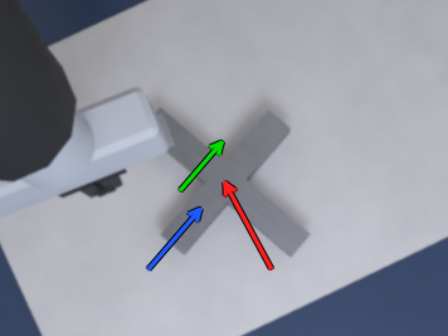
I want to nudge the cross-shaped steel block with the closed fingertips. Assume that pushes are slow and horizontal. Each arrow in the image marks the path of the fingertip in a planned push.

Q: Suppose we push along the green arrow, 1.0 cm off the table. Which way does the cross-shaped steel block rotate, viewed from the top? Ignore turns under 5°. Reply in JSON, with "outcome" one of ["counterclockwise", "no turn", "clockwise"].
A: {"outcome": "clockwise"}
